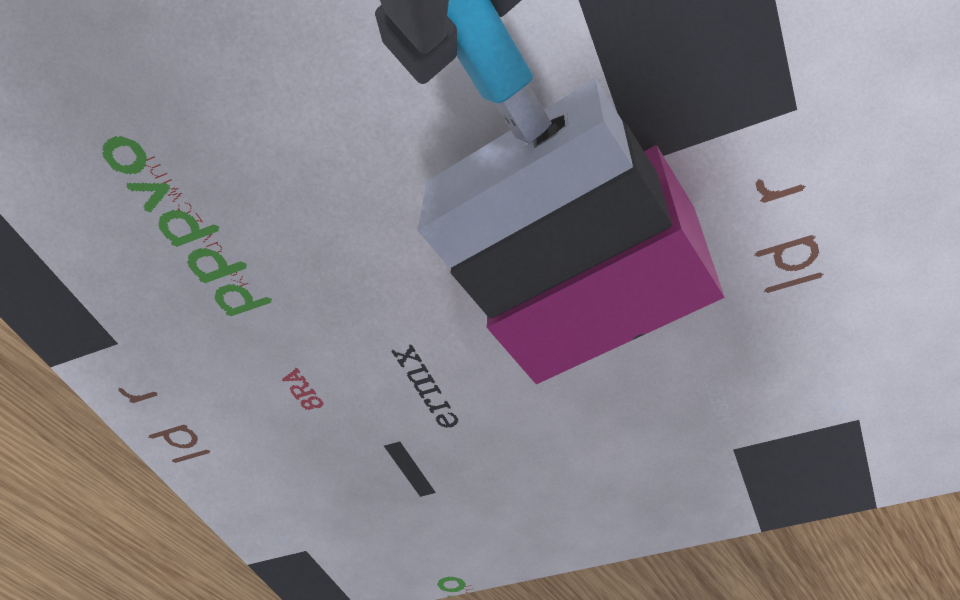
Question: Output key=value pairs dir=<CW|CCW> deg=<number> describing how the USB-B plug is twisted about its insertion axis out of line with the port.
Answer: dir=CCW deg=27
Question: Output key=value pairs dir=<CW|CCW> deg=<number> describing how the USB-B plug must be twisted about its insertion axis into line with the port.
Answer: dir=CW deg=27
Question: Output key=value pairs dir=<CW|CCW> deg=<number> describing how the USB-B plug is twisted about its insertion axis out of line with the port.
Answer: dir=CCW deg=27
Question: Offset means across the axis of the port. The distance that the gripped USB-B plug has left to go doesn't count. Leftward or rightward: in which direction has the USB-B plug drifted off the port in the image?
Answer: Leftward
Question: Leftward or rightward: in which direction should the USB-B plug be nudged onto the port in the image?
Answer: Rightward
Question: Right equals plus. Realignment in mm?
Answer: 3.3 mm
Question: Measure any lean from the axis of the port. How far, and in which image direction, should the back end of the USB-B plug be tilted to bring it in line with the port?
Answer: 3° to the left
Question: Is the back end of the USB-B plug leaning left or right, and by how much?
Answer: Right, 3°
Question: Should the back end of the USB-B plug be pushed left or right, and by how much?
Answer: Left, 3°
